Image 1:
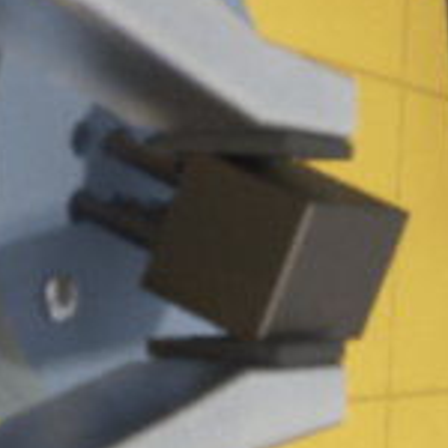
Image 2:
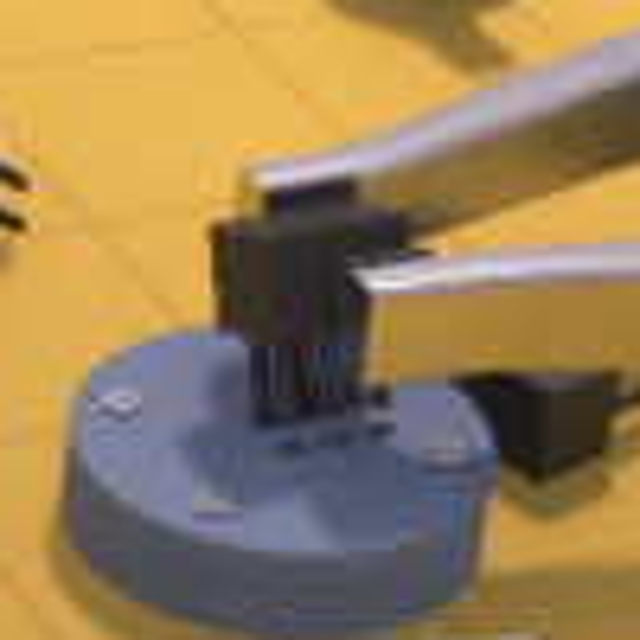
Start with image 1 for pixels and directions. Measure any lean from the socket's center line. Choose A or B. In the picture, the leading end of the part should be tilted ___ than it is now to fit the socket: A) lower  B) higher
A
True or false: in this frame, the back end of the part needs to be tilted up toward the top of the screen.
True
